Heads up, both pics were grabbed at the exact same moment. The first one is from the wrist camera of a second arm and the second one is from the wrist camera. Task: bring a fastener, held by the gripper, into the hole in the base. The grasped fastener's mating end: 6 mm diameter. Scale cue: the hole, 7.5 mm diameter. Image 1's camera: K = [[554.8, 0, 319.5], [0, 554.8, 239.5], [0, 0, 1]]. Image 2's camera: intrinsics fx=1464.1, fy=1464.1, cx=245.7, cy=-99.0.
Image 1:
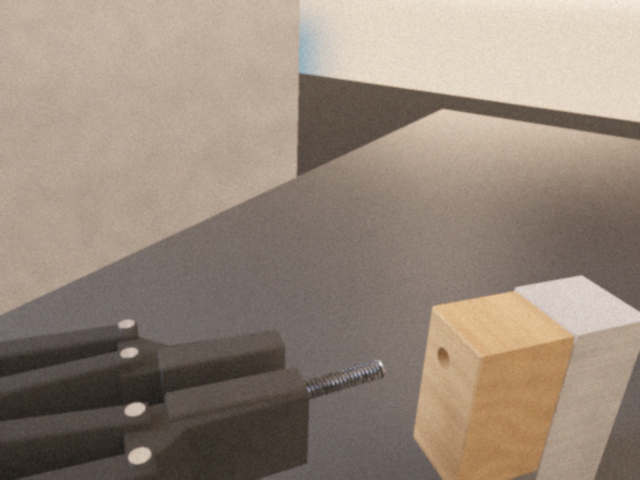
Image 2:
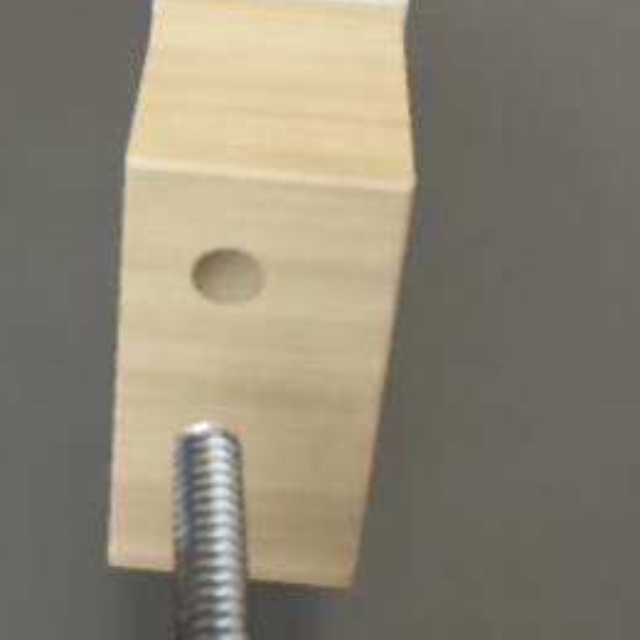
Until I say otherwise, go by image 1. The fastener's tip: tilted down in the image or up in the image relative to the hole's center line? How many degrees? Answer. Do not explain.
3.5 deg up

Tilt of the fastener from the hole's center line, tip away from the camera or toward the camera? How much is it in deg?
4.3 deg away

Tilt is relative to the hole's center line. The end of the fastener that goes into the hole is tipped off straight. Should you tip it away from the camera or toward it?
toward
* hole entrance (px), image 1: (443, 358)
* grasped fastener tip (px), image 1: (380, 368)
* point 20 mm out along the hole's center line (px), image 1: (388, 370)
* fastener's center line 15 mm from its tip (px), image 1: (337, 381)
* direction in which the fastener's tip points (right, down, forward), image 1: [0.90, -0.15, 0.41]
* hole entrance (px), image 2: (228, 277)
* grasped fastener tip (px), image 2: (207, 444)
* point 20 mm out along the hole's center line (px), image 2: (214, 428)
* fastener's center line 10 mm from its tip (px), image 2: (210, 540)
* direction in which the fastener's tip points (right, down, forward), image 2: [-0.05, -0.45, 0.89]
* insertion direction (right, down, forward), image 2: [0.05, -0.45, 0.89]
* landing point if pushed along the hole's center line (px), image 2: (224, 268)
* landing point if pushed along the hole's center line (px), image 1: (443, 355)

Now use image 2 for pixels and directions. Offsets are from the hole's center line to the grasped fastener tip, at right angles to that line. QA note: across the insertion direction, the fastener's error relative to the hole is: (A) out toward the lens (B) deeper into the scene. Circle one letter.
A

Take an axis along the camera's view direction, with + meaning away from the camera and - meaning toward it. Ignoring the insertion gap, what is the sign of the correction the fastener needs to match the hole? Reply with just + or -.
+
